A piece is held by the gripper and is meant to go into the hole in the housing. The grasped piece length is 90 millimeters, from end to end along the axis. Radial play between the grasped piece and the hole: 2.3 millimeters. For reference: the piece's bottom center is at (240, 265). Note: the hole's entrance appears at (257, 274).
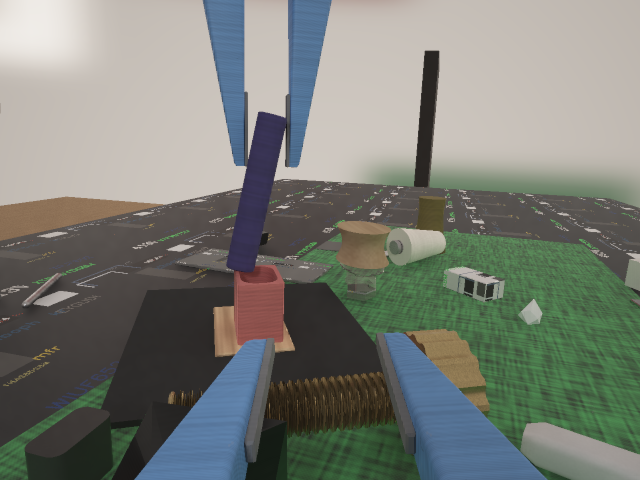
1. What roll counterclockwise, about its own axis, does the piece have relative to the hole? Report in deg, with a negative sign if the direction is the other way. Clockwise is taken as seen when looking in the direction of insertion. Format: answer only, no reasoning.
-8

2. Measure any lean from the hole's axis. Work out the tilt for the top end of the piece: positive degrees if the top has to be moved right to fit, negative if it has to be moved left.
-12°

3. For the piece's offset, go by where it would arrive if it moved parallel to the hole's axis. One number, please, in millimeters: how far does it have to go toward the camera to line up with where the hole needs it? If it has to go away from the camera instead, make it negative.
+10.0 mm

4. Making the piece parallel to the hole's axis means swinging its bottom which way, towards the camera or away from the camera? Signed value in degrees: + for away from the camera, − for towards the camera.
1

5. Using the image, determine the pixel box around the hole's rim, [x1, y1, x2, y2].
[238, 266, 277, 283]

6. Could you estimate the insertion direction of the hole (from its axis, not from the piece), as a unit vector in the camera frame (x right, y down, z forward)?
[-0.04, 0.98, 0.21]

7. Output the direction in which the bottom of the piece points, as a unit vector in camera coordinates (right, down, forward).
[-0.23, 0.96, 0.15]

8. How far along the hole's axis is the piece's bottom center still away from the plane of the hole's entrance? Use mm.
2.6 mm

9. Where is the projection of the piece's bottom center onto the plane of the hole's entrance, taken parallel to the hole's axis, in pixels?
(240, 269)
